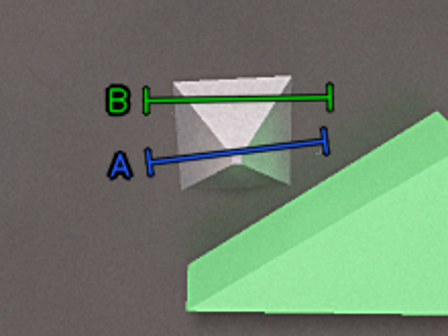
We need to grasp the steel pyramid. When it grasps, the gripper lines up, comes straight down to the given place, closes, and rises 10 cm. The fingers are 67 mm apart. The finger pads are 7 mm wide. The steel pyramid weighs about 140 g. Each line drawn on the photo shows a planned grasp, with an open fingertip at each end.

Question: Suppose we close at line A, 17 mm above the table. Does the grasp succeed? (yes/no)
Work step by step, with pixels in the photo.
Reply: Open fingertips: (149, 162) and (324, 141)
Way in: clear.
The fingers overlap it by 8 mm from their tips.
They meet a corner or a slope.
That's too steep for friction to hold.
Answer: no
